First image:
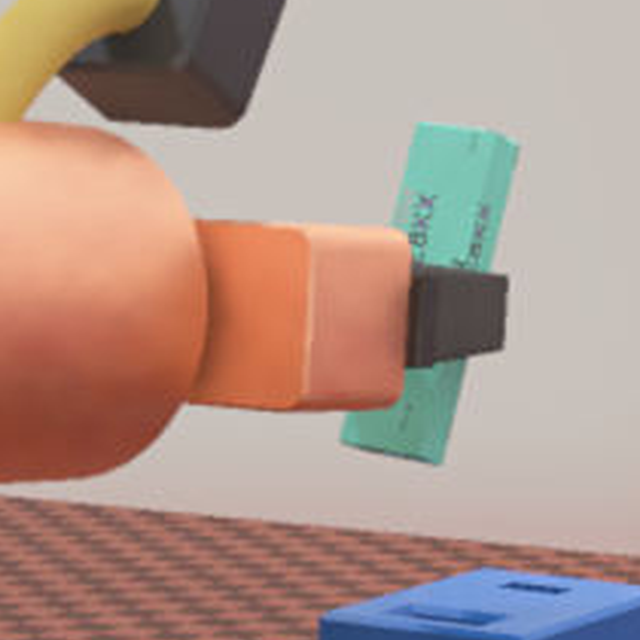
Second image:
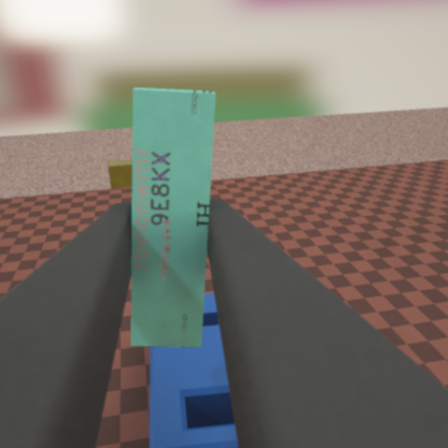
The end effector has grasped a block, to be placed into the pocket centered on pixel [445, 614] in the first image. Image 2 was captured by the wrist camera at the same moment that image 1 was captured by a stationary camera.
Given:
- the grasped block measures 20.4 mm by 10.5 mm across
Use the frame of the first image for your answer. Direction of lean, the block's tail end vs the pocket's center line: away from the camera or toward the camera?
away

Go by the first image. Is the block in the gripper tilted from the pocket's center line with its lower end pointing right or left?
left

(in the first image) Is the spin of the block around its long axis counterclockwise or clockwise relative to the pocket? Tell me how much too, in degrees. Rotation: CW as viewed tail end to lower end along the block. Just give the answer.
clockwise, 3 degrees

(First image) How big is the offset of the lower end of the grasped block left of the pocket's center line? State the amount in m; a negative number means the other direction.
0.0130

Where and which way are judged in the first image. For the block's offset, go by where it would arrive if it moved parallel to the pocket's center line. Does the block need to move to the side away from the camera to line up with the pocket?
No

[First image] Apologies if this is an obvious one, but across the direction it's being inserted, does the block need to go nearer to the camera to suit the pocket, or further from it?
nearer
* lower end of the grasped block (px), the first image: [389, 455]
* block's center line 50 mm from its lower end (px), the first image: [445, 227]
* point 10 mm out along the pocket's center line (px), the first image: [447, 568]
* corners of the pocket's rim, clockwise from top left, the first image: [387, 612], [414, 605], [504, 616], [478, 624]
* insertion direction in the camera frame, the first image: [-0.02, 0.98, 0.20]
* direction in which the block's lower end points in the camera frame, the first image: [-0.24, 0.97, 0.03]
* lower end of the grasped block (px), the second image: [166, 338]
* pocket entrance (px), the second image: [216, 405]
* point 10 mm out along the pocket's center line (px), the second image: [217, 386]
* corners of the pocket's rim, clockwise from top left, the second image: [184, 393], [243, 387], [252, 418], [187, 425]
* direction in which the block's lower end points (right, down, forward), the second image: [-0.04, 0.97, 0.22]
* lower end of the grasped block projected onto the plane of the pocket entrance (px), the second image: [172, 406]
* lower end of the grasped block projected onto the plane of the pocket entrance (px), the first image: [385, 605]

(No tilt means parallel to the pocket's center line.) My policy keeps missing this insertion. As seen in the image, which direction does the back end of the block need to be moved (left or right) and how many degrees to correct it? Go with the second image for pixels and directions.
Left, 4 degrees

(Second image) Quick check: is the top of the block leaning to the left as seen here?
No.
